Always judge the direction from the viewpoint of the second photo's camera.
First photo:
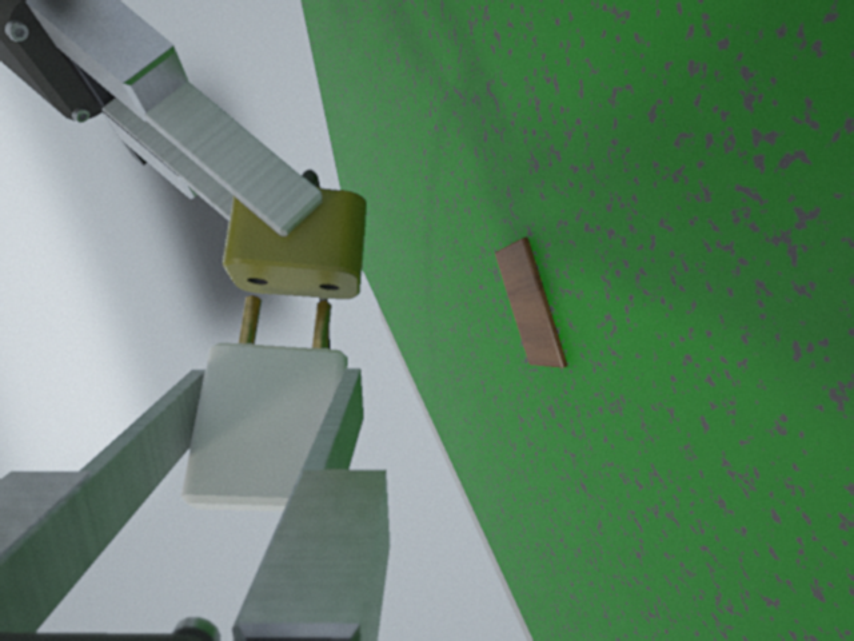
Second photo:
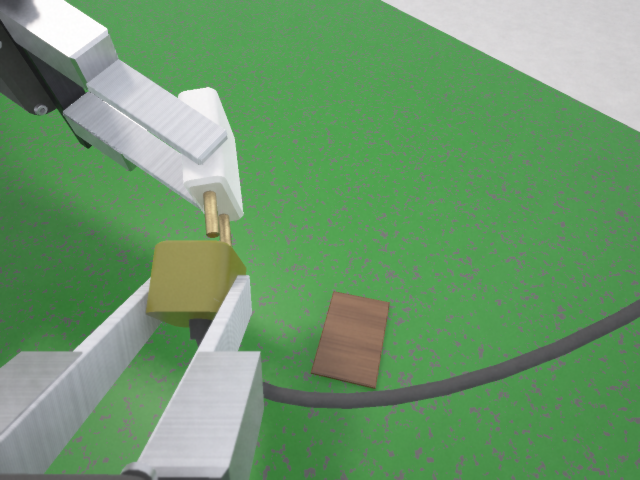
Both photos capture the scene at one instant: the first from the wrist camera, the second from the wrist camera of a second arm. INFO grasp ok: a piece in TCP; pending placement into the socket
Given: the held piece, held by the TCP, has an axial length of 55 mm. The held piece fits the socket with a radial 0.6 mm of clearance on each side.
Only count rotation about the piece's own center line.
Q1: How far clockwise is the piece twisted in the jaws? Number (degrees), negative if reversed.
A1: -10
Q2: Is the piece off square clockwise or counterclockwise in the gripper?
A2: Counterclockwise
